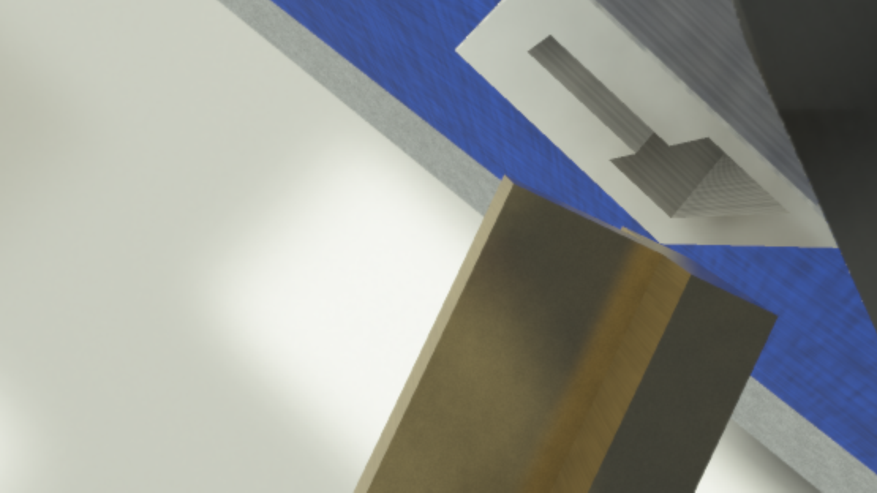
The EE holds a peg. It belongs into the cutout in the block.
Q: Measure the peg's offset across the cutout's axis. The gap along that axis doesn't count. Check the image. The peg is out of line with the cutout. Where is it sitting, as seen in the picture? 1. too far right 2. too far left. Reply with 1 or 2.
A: 1
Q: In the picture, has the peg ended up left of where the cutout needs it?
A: No
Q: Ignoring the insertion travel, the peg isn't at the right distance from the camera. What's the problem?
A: It's too far from the camera.
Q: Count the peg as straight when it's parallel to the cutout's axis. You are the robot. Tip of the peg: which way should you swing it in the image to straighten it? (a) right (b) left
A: a
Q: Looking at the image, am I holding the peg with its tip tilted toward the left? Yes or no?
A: Yes
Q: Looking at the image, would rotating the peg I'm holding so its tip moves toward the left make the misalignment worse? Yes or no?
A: Yes
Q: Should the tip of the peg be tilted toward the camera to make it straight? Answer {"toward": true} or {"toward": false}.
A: {"toward": false}
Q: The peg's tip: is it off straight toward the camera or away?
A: Toward, by 17°.
